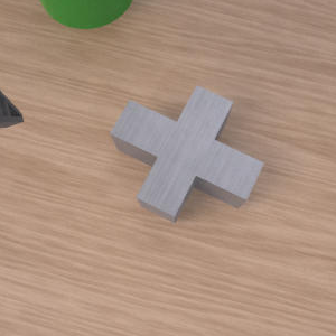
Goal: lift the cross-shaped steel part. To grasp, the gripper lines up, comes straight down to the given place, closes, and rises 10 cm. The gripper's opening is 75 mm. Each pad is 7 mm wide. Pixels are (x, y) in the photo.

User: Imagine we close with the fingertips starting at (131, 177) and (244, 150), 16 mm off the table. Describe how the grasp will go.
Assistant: It's held firmly, and lifts cleanly.
